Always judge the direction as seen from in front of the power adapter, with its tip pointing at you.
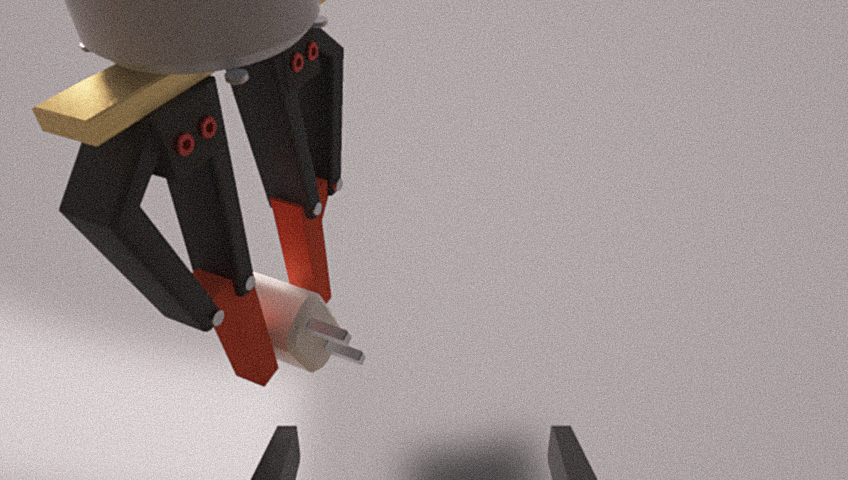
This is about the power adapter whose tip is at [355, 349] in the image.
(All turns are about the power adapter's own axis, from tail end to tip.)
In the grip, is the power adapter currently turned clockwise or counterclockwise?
counterclockwise
